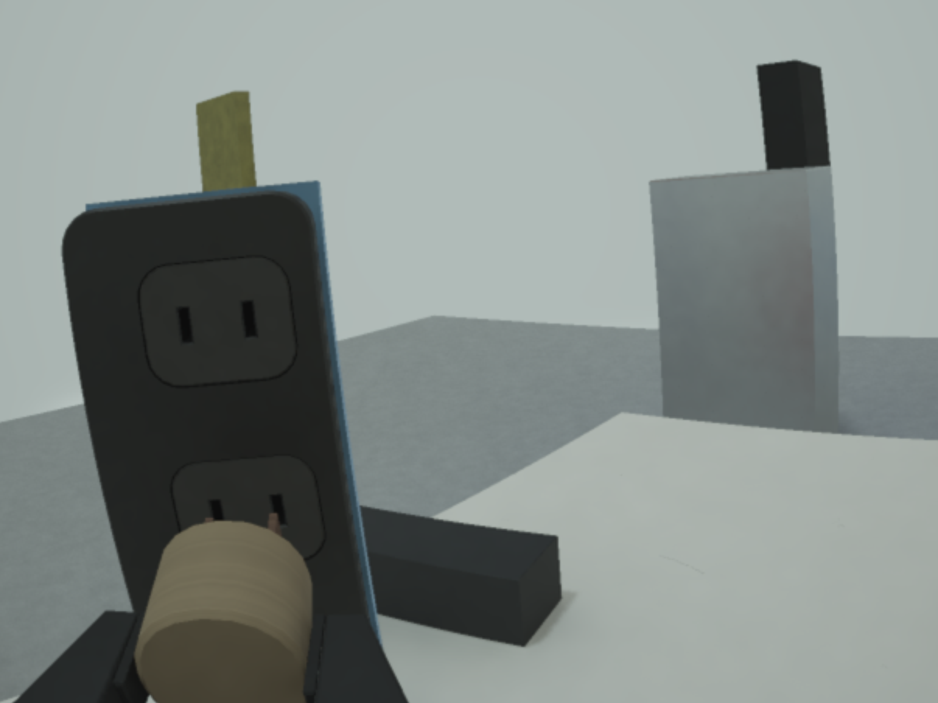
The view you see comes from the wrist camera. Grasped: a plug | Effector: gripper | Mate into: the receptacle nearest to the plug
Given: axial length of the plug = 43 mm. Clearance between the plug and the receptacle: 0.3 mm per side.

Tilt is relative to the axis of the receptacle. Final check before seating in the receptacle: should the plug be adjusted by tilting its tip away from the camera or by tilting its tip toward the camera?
It should be adjusted by tilting its tip 8.7° away from the camera.
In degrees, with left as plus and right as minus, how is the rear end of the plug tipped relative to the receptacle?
-2.2°
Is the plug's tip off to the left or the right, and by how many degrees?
The left, 2.2°
